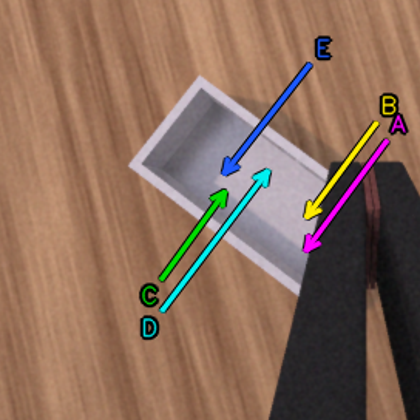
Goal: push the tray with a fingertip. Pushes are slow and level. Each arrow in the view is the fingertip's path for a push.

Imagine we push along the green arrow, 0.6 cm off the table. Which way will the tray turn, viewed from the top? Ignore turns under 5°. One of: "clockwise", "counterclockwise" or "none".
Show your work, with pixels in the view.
The push goes from [161, 278] to [224, 192].
In the view, it goes mostly up.
The center of mass is at [257, 188].
The push's line passes left of the center of mass.
Pushing up, left of the center of mass, turns it clockwise.
Answer: clockwise
